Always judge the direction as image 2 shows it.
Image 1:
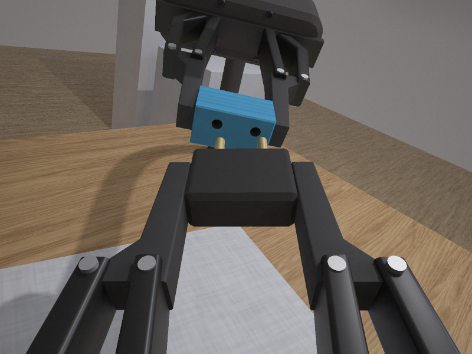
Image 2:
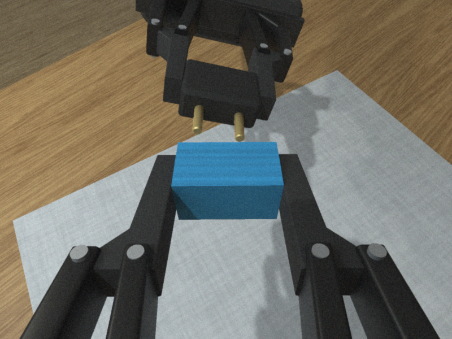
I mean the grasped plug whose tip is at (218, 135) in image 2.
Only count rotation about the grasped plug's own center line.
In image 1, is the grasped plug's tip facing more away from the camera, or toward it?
away
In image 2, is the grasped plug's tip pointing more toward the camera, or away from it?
toward
